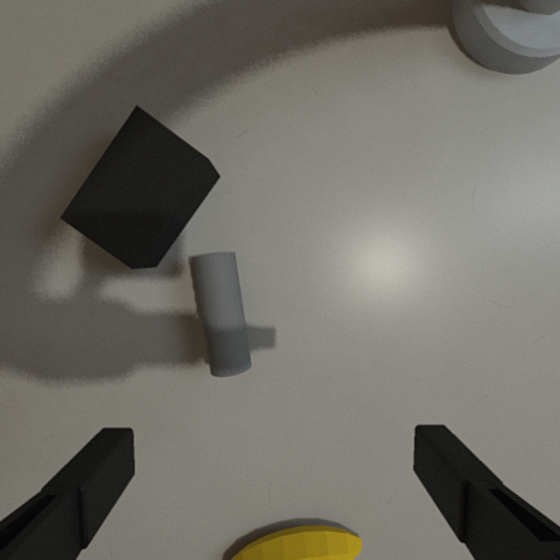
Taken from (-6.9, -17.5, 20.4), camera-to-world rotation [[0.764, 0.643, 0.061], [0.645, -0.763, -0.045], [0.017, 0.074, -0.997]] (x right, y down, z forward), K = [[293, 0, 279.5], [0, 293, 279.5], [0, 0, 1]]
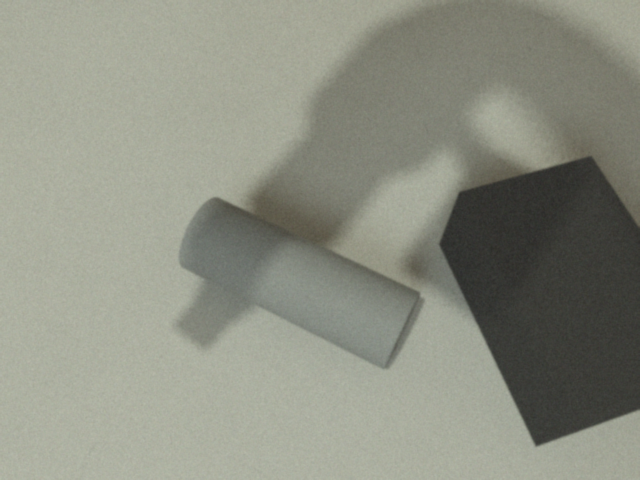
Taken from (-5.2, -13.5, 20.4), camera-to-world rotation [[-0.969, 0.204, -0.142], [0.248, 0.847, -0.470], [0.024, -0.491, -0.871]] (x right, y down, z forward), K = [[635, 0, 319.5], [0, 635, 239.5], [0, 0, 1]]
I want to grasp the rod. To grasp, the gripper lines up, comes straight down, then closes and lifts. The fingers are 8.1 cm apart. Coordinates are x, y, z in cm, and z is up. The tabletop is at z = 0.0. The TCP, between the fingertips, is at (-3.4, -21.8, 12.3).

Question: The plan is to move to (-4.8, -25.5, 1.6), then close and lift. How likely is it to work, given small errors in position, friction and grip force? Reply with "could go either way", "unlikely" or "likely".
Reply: could go either way

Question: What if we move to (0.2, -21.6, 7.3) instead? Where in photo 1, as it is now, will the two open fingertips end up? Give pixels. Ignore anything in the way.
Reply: (249, 424) and (421, 423)

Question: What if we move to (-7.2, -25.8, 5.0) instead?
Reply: (94, 374) and (246, 373)
